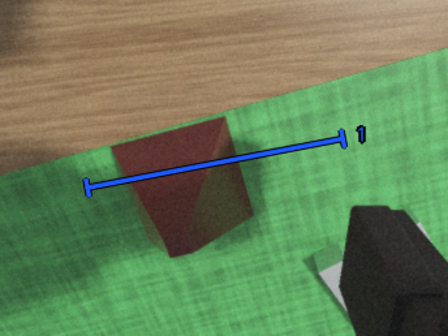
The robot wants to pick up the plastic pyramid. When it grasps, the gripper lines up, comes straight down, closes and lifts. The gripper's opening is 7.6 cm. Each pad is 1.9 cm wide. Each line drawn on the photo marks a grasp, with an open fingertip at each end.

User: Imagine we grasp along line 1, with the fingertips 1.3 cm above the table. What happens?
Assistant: It's held firmly, and lifts cleanly.
